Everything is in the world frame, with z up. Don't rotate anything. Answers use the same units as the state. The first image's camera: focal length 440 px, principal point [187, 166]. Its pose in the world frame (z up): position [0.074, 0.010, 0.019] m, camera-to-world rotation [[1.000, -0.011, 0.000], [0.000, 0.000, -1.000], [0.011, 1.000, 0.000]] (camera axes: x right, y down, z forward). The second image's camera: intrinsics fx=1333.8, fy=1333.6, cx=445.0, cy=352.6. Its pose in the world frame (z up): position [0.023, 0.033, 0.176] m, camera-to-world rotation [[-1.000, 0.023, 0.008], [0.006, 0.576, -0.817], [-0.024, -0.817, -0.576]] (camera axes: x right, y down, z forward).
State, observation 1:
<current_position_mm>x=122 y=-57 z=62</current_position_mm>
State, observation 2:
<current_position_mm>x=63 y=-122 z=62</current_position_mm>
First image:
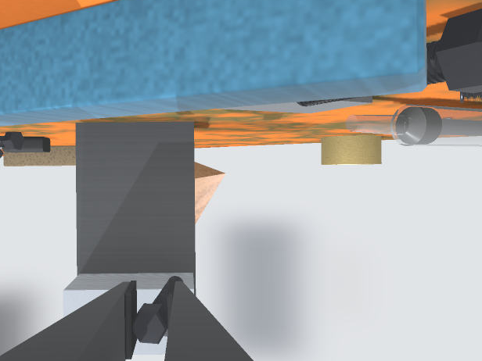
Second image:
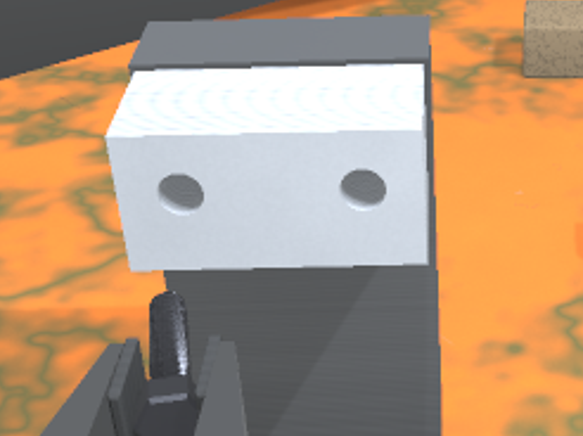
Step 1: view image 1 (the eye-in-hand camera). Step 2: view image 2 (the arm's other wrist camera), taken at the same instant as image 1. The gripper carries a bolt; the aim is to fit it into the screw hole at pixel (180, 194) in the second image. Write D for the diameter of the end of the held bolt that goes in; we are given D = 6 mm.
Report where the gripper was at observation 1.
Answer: x=122 y=-57 z=62
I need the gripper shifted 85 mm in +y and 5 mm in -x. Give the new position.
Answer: x=58 y=-37 z=62
